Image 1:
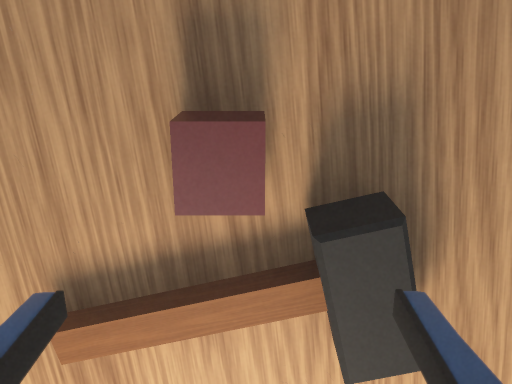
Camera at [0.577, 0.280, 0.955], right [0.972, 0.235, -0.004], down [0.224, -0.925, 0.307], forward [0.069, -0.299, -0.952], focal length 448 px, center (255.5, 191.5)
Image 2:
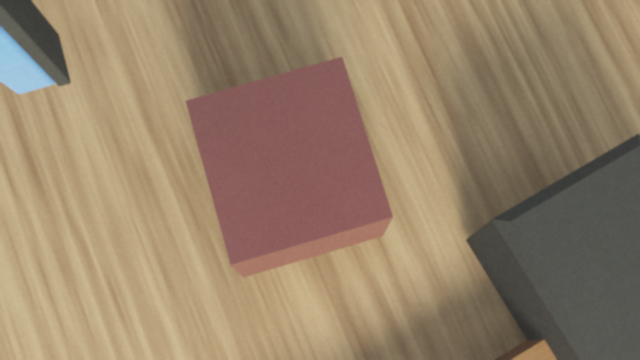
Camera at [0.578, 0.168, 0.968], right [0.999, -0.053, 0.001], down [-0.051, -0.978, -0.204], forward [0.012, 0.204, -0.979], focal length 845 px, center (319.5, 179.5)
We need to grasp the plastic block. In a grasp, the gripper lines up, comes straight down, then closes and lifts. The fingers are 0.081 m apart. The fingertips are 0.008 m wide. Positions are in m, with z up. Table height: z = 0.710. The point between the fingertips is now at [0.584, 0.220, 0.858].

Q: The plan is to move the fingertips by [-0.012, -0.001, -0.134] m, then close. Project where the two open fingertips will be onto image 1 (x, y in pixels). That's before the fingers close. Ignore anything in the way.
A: [146, 163] and [298, 162]

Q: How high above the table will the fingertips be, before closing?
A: 0.013 m

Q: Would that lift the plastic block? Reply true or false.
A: true
